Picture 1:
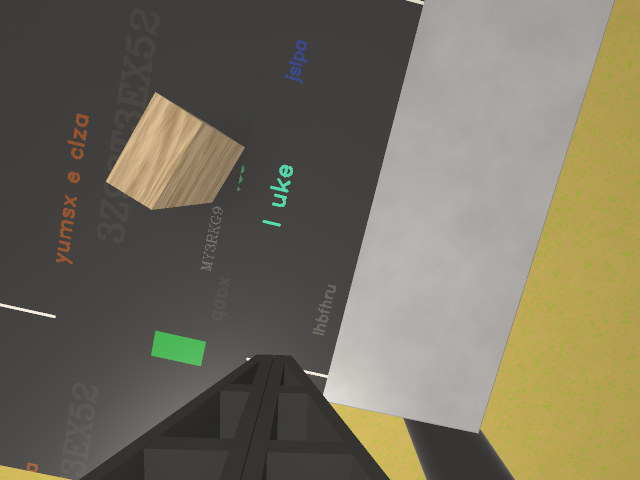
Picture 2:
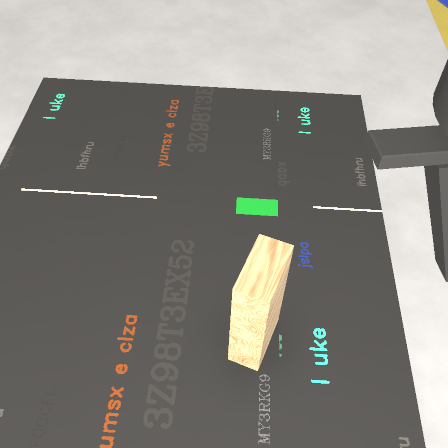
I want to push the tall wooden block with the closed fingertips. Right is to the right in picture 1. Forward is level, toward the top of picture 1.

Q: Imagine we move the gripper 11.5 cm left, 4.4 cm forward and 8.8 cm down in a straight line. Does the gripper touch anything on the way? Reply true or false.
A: false
